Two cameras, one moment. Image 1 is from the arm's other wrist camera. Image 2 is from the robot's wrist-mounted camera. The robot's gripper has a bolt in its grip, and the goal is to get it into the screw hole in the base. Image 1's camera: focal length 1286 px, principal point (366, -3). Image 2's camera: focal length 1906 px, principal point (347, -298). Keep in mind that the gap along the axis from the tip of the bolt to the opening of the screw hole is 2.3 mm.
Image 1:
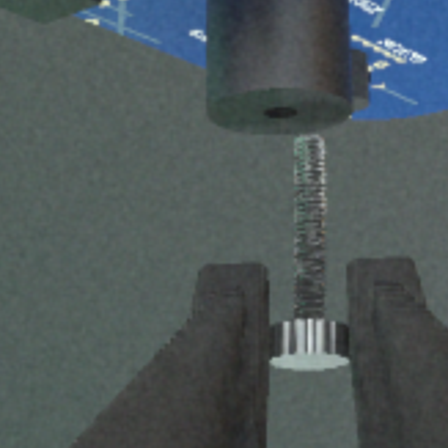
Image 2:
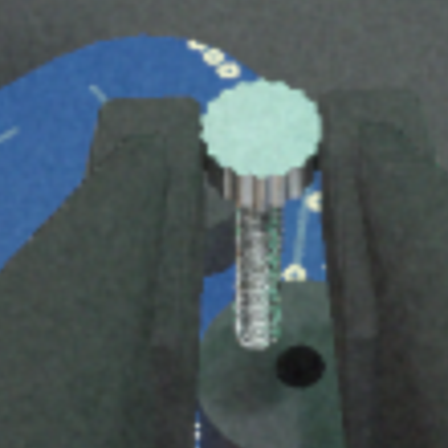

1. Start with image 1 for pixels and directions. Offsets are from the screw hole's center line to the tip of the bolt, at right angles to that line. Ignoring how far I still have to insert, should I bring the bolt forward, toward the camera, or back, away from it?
I should bring it forward.
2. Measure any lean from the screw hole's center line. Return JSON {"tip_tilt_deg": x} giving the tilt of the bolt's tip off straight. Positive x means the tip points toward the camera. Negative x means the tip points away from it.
{"tip_tilt_deg": -3}
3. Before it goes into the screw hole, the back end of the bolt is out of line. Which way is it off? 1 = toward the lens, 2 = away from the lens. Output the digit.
1
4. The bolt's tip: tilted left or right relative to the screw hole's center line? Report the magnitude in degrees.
2° right
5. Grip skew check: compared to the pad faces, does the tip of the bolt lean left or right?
right
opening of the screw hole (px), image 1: (280, 112)
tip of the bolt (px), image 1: (310, 138)
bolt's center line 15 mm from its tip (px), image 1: (309, 296)
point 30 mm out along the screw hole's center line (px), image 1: (287, 447)
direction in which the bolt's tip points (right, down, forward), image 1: [-0.02, -0.89, 0.45]
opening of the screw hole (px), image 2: (299, 366)
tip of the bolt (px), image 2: (257, 330)
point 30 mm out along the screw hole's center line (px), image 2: (295, 41)
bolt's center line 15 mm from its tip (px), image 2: (260, 188)
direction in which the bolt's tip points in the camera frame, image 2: [-0.04, 0.78, 0.62]
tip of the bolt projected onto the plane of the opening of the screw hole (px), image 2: (257, 351)
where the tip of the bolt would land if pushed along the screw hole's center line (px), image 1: (309, 116)
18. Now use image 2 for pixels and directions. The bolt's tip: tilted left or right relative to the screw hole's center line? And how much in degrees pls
2° left
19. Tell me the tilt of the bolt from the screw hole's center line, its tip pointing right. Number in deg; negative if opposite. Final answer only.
-2
